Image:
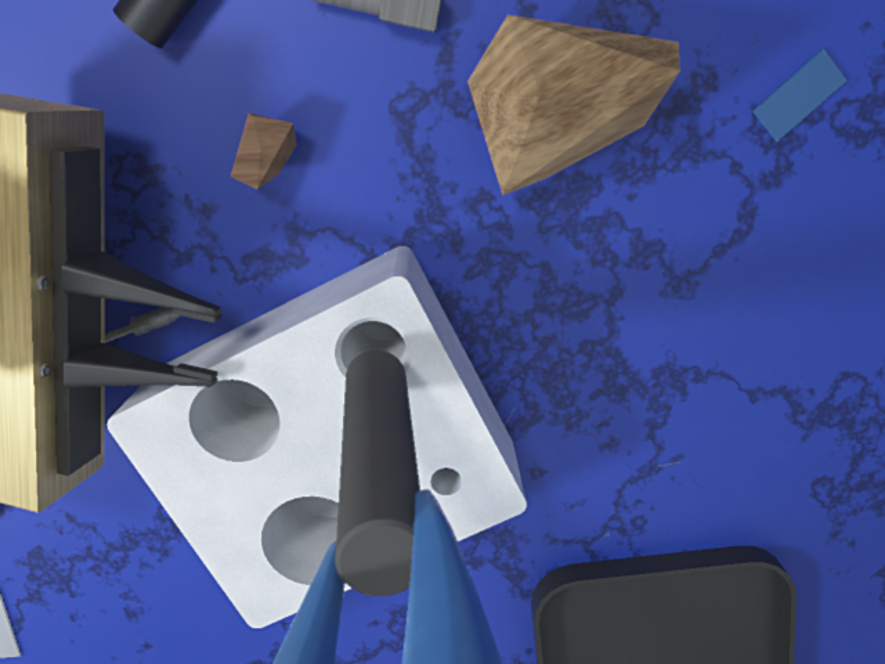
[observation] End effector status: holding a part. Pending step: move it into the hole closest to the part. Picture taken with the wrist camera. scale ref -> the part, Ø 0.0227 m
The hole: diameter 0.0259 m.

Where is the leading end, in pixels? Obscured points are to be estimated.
[375, 376]
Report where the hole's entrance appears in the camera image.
[373, 354]
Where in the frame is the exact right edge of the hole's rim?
[406, 360]
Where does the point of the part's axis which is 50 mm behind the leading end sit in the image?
[378, 441]
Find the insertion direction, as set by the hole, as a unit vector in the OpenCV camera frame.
[-0.01, -0.32, 0.95]
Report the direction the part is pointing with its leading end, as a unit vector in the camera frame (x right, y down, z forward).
[-0.10, -0.35, 0.93]
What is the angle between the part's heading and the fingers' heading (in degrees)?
5°
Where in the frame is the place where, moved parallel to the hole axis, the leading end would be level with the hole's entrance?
[377, 366]
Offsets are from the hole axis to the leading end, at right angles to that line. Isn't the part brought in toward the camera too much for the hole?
No
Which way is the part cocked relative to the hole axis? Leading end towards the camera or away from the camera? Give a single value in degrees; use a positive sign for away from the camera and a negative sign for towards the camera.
-1
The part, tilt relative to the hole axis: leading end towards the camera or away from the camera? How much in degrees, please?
towards, 1°
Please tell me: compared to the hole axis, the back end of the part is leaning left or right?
right
